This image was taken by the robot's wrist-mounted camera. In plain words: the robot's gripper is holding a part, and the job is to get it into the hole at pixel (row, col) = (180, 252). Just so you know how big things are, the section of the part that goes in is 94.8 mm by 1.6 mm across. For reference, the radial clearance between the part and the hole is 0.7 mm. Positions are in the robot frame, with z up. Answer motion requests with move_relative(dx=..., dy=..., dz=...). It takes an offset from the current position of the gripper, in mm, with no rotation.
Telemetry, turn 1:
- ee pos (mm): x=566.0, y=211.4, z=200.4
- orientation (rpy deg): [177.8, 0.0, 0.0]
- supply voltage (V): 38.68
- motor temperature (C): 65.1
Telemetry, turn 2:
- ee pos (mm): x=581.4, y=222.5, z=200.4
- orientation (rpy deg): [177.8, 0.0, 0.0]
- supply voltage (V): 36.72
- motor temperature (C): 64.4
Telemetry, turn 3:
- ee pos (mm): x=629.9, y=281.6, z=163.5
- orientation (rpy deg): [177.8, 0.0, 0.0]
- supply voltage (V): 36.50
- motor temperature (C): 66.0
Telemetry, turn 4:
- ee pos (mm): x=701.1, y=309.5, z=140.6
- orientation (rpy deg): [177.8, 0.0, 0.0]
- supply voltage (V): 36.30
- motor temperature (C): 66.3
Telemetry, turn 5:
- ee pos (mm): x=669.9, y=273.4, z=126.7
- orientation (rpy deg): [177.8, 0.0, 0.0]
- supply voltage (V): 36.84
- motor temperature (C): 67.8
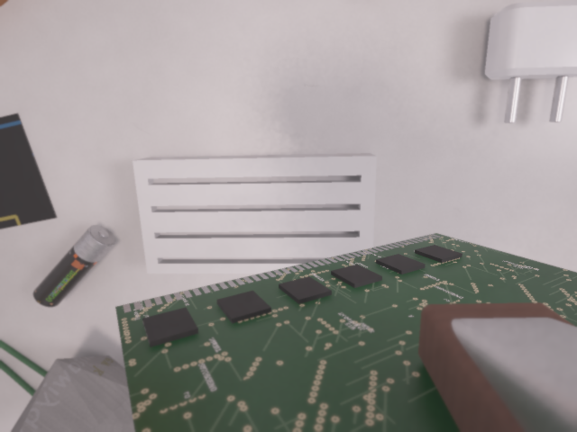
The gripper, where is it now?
x=669.9, y=273.4, z=126.7
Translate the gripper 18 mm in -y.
move_relative(dx=0.0, dy=-18.0, dz=0.0)
